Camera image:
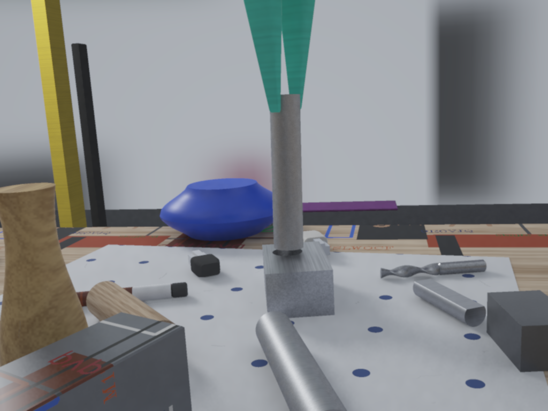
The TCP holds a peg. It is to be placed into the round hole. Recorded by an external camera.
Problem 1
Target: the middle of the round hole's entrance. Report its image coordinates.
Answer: (287, 251)
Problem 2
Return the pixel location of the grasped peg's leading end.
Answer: (288, 247)
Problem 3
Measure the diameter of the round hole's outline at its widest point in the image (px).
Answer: 30
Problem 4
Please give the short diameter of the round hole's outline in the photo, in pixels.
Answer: 8
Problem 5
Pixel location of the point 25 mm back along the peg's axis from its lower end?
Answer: (287, 205)
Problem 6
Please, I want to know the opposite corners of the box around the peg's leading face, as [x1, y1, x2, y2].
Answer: [274, 243, 303, 250]
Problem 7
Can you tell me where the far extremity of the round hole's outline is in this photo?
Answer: (287, 247)
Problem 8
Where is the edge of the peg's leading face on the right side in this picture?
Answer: (303, 246)
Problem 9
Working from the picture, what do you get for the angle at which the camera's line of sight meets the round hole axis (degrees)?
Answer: 74
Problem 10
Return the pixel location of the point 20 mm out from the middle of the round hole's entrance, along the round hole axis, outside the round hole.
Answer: (285, 218)
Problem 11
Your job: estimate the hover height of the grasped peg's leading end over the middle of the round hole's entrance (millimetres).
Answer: 2.7
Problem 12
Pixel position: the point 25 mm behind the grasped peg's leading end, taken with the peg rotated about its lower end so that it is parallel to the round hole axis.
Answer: (286, 205)
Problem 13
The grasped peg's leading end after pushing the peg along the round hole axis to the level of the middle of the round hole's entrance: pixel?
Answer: (288, 251)
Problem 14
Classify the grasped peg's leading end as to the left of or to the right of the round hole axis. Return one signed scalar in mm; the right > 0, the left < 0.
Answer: +0.9
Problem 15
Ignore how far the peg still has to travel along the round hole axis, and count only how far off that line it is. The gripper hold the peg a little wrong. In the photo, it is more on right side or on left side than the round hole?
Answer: Right side
